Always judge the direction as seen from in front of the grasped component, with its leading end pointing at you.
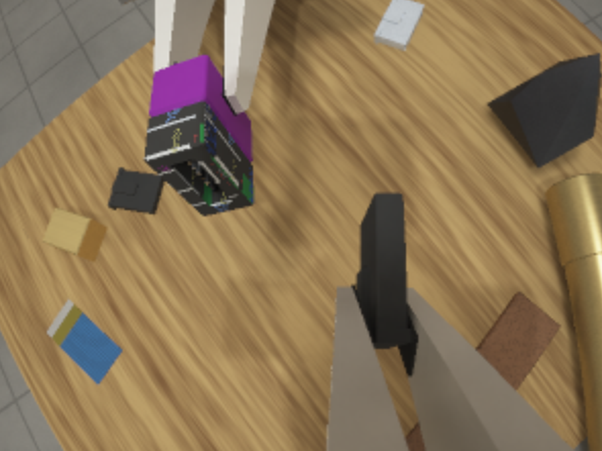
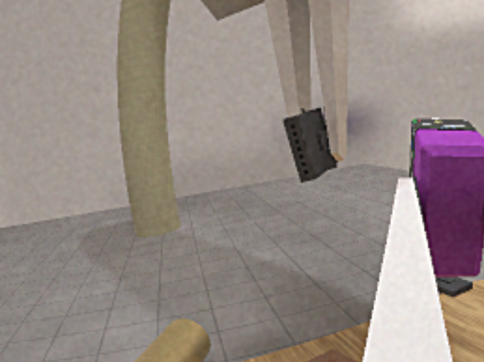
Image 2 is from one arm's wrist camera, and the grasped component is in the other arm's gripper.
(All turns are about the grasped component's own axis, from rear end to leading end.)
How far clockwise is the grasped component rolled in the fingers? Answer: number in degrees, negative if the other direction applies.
0
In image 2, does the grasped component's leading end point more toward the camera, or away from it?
Toward
